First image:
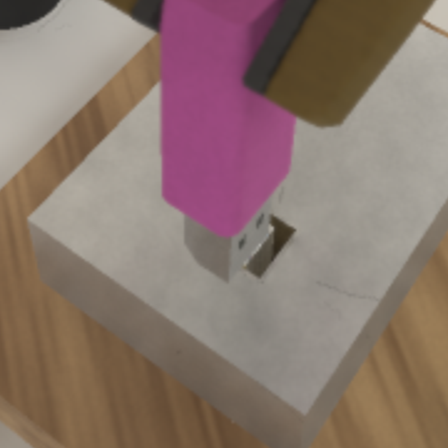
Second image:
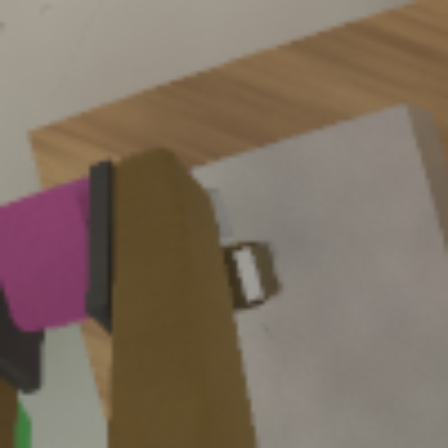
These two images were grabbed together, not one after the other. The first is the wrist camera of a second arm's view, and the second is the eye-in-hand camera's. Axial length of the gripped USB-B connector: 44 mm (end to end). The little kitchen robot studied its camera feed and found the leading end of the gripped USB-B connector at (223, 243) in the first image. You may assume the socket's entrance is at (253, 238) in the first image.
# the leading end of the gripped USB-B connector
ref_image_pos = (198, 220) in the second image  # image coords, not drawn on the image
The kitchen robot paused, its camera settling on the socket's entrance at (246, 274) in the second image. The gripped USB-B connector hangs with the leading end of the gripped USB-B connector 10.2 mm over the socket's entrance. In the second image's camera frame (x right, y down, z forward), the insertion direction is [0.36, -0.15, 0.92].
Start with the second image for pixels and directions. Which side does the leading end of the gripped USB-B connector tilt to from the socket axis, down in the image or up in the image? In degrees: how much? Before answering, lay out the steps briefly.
Leading end at (198, 220)
30 mm back along its center line: (103, 244)
If it were straight, that would be at (91, 227)
The difference has a component of 18.8 px down in the image
At about 10.23 px/mm, that's 18.8 / 10.23 = 1.8 mm
Its tail end leans asin(1.8 / 30) = 3° that way, so its leading end points up in the image
=> Up, 3°

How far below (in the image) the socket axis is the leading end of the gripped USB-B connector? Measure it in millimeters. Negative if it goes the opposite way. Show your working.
Leading end at (198, 220), socket at (246, 274)
Gap along the axis ≈ 10.2 mm
Pushed straight in, it lands at (227, 218)
Its miss has a component of 58.5 px up in the image
Scale that way ≈ 8.0 px/mm
Offset = 58.5 / 8.0 = 7.3 mm
=> -7.3

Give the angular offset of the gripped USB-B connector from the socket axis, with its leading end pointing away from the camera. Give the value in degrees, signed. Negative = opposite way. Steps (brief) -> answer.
Leading end at (198, 220)
30 mm back along its center line: (103, 244)
If it were straight, that would be at (91, 227)
The difference has a component of 9.6 px toward the camera
At about 9.32 px/mm, that's 9.6 / 9.32 = 1.0 mm
Its tail end leans asin(1.0 / 30) = 2° that way, so its leading end points away from the camera
=> 2

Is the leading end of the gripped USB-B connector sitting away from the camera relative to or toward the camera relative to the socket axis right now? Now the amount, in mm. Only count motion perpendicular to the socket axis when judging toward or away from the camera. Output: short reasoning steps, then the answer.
The second image: leading end at (198, 220), socket at (246, 274)
The first image: leading end at (223, 243), socket at (253, 238)
Let g be the gap along the axis, d the offset away from the second image's camera, and s the offset downward in the second image
s ≈ -7.3 mm
In the second image it looks 4.3 mm out along the axis: 0.32 g + 0.94 d + 0.06 s = 4.3
In the first image it looks -0.8 mm out along the axis: 0.49 g - 0.57 d + 0.67 s = -0.8
Solving: g = 10.2 mm, d = 1.6 mm
=> Away, 1.6 mm
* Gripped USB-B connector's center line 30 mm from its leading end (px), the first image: (233, 73)
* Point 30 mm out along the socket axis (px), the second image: (155, 292)
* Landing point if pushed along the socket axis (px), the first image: (222, 284)
